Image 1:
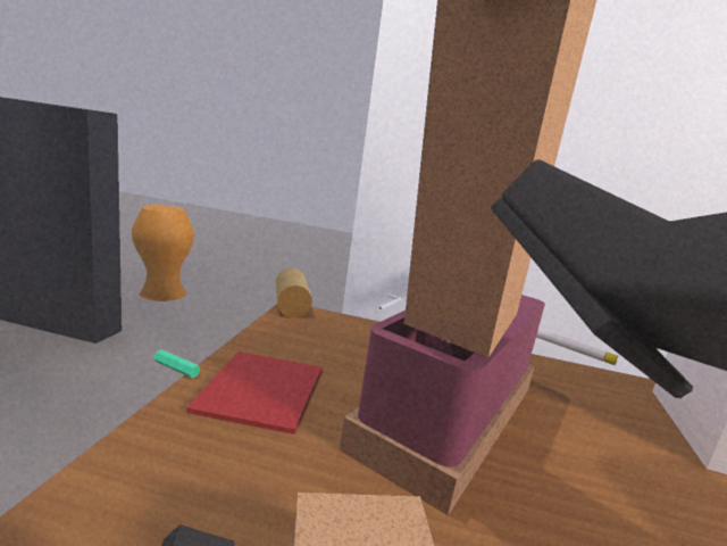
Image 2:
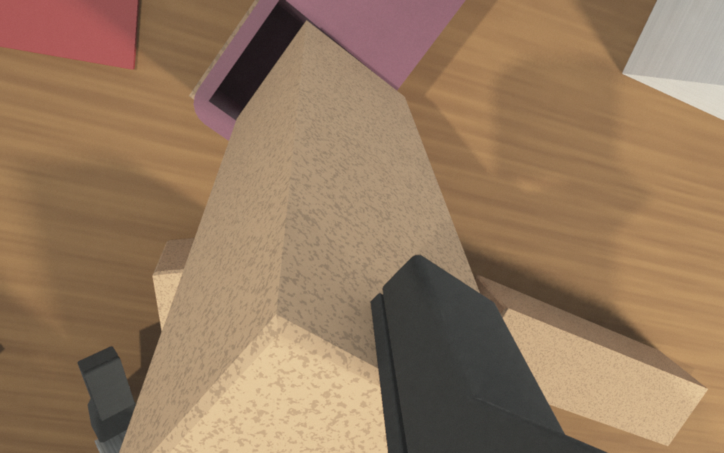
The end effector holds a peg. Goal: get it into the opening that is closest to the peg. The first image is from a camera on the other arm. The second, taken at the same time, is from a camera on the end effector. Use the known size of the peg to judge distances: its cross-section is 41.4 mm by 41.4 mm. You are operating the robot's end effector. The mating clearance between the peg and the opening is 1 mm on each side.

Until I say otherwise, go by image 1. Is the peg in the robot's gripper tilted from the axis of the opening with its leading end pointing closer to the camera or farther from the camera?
Farther

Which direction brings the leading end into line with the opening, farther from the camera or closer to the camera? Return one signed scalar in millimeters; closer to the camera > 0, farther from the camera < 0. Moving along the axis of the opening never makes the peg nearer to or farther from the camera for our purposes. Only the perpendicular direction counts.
-2

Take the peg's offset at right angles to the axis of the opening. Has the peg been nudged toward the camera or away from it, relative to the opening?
Toward it

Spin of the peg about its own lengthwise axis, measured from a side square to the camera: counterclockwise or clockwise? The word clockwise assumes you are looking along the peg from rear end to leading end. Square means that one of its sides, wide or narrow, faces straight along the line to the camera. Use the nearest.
Clockwise

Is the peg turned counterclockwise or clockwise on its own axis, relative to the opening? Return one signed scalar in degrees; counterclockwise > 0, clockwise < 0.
1
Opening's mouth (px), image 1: [439, 331]
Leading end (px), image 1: [461, 320]
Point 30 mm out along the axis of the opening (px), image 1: [451, 274]
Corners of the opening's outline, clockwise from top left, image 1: [381, 328], [420, 308], [495, 334], [464, 361]
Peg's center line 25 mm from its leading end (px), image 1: [469, 275]
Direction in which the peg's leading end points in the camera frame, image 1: [-0.04, 0.87, 0.48]
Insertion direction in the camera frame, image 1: [-0.14, 0.95, 0.27]
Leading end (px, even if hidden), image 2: [320, 106]
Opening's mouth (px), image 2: [295, 88]
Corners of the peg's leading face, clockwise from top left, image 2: [307, 24], [399, 96], [332, 177], [241, 117]
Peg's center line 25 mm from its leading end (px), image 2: [320, 134]
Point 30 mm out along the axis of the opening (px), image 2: [302, 98]
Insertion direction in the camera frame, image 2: [-0.18, -0.32, 0.93]
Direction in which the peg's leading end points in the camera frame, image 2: [-0.07, -0.52, 0.85]
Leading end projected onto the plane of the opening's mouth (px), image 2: [318, 103]
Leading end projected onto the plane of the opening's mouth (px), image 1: [457, 337]
